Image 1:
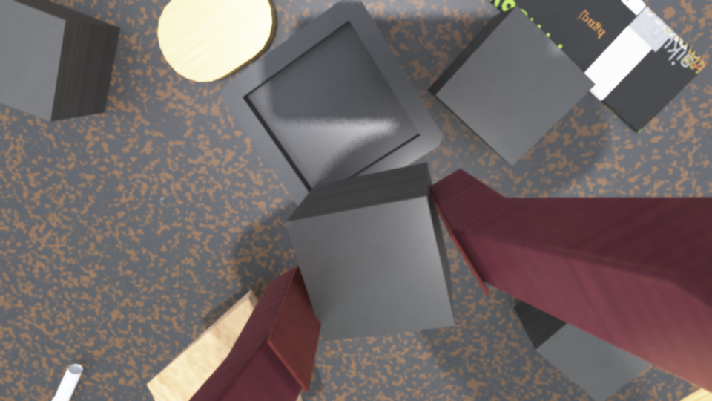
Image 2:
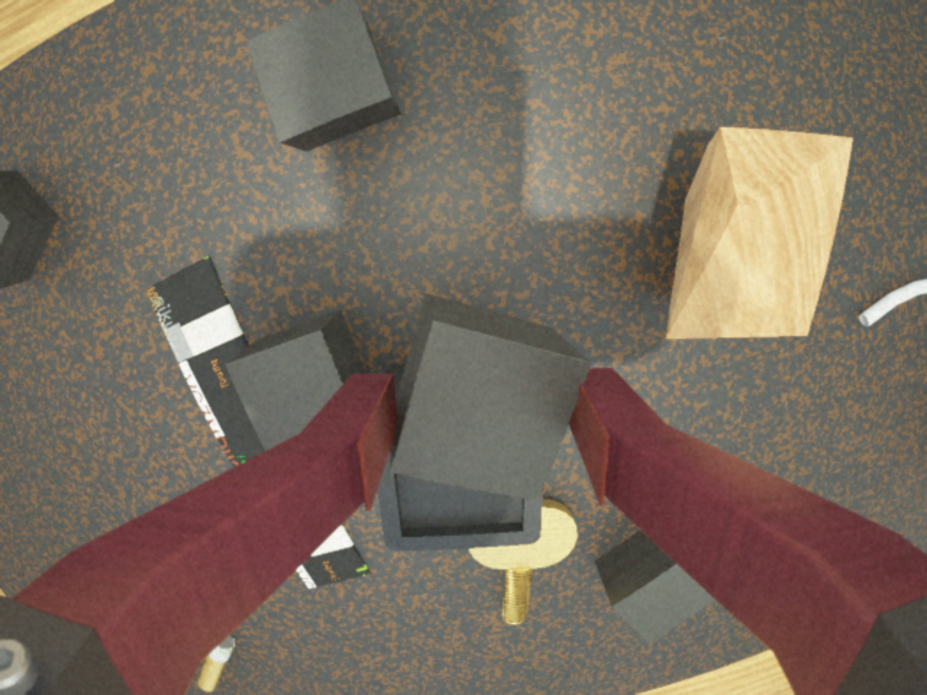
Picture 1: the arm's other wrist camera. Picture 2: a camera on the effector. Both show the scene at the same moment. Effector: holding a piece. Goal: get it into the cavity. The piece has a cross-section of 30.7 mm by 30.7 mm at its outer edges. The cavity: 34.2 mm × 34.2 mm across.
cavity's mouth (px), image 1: (331, 116)
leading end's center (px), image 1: (382, 226)
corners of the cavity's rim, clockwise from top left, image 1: (242, 97), (348, 20), (420, 135), (315, 201)
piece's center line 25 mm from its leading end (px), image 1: (371, 270)
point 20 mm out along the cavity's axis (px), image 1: (319, 126)
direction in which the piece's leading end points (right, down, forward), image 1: [0.16, -0.32, 0.93]
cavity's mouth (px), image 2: (459, 483)
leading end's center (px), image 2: (471, 372)
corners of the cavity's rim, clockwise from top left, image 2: (388, 428), (524, 421), (523, 531), (401, 537)
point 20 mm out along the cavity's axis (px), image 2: (461, 527)
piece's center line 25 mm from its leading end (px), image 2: (488, 415)
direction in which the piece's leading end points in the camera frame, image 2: [-0.11, -0.26, 0.96]
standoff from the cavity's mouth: 0.39 cm
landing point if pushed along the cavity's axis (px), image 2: (470, 367)
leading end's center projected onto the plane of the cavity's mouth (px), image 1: (383, 221)

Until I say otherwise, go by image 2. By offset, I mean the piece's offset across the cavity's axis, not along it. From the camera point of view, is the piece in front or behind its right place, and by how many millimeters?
In front, 32.3 mm

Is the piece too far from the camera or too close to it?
Too close to the camera, by 32.3 mm.

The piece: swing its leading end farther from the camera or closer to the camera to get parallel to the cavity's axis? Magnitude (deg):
0°

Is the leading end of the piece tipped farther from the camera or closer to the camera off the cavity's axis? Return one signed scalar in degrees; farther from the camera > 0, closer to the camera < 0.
0

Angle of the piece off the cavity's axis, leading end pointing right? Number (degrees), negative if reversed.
-5

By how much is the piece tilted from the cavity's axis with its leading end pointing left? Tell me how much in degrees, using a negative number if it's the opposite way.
5

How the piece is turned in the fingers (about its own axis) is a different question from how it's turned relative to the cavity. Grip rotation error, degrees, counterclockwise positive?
-19°

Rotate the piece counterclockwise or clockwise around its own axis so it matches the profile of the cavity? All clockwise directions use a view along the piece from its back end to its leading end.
counterclockwise

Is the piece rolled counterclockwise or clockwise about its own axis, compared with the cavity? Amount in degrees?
clockwise, 19°

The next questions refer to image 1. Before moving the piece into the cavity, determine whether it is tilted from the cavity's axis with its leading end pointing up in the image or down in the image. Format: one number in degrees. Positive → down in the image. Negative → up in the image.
-3

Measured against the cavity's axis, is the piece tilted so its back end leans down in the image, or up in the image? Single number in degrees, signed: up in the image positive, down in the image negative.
-3

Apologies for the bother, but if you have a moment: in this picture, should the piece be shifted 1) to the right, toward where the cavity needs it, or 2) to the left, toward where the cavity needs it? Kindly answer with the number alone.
2

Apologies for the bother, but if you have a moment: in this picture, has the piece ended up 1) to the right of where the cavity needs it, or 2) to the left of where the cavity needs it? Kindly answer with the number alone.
1
